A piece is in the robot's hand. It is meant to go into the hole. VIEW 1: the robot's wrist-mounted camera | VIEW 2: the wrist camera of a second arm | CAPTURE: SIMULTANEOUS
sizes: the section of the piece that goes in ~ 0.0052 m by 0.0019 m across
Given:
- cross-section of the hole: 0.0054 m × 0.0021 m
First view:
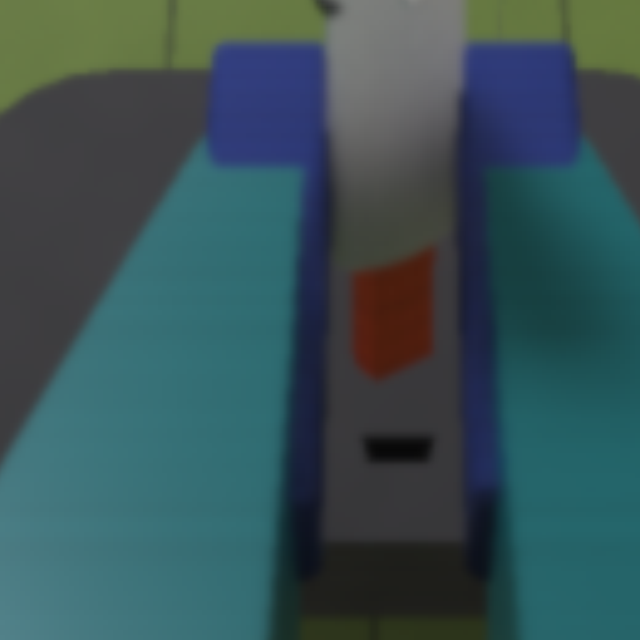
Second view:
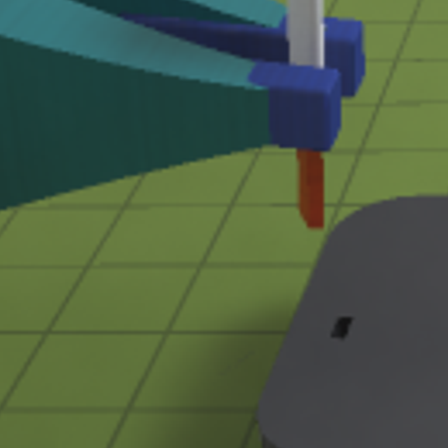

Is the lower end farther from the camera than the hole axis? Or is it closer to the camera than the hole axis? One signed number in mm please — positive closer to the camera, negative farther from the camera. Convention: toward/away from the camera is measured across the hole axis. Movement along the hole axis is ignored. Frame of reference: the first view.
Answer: 1.7
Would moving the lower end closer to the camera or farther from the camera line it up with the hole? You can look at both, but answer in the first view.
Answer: Farther
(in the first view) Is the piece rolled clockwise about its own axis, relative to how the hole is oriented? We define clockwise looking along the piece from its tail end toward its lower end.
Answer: No
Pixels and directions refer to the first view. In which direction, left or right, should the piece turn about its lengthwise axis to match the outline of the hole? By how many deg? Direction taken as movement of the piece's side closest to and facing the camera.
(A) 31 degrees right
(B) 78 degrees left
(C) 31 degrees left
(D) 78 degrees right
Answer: C
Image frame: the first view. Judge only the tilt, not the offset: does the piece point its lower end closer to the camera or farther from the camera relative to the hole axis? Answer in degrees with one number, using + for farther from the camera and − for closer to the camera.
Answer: -7
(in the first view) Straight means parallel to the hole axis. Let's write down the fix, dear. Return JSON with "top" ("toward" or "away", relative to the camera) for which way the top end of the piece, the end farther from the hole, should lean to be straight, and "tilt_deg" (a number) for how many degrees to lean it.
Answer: {"top": "toward", "tilt_deg": 7}
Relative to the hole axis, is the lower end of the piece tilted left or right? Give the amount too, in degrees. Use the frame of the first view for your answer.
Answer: 0 degrees
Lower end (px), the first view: (396, 359)
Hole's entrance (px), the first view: (398, 448)
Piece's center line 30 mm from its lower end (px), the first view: (396, 23)
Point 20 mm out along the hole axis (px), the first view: (398, 310)
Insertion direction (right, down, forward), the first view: [0.00, 0.55, 0.84]
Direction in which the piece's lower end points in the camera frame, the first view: [0.00, 0.65, 0.76]
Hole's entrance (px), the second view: (341, 327)
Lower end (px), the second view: (311, 220)
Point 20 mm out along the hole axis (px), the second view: (320, 198)
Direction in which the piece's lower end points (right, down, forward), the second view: [-0.08, 0.84, 0.54]
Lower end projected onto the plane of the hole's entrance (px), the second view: (329, 326)
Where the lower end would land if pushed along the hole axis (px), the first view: (396, 470)
